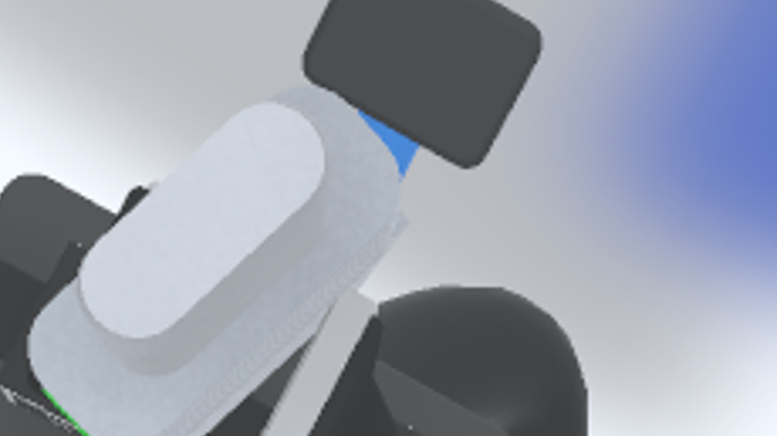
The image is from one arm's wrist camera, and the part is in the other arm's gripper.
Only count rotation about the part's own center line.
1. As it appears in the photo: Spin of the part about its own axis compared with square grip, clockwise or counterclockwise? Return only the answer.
Clockwise
